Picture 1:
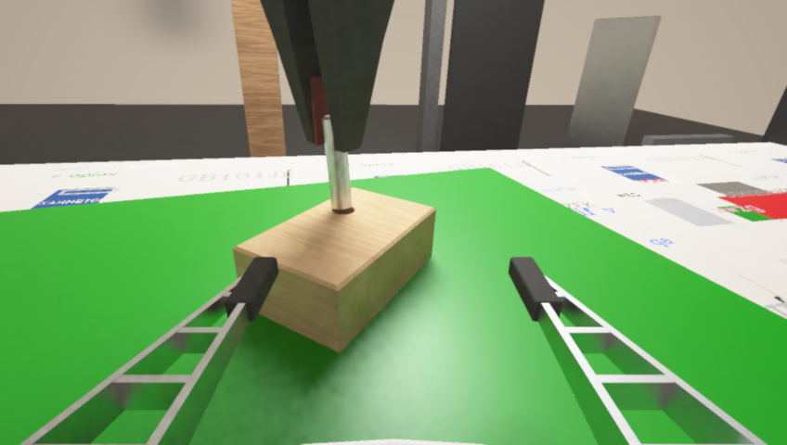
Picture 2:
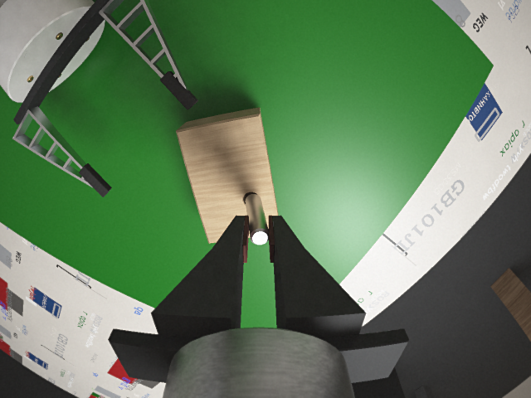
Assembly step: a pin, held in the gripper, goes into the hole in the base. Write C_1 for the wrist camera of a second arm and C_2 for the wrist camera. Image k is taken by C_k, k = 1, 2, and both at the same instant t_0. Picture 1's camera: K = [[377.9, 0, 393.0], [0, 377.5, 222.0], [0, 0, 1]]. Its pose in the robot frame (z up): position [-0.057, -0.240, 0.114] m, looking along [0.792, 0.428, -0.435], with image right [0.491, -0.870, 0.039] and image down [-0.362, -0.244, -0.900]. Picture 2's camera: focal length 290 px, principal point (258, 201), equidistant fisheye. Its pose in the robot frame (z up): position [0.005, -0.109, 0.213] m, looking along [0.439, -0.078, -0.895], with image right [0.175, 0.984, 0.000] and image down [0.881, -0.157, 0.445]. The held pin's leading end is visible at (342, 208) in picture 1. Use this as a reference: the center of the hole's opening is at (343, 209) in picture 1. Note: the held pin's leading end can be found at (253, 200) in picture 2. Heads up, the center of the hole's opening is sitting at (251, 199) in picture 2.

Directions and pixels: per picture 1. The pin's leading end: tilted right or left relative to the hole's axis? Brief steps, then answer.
Leading end at (342, 208)
20 mm back along its center line: (338, 171)
If it were straight, that would be at (341, 172)
The difference has a component of 2.7 px left
At about 1.98 px/mm, that's 2.7 / 1.98 = 1.4 mm
Its tail end leans asin(1.4 / 20) = 4° that way, so its leading end points right
Answer: Right
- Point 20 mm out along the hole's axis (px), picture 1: (343, 173)
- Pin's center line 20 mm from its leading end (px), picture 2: (255, 214)
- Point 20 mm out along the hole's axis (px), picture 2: (250, 213)
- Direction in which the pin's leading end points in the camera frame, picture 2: [-0.10, -0.44, 0.89]
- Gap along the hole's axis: 0.6 mm
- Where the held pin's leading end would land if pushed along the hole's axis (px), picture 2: (253, 199)
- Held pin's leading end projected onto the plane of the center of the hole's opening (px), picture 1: (342, 209)
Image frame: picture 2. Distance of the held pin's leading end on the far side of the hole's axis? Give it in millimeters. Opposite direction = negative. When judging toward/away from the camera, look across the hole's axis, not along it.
-0.1
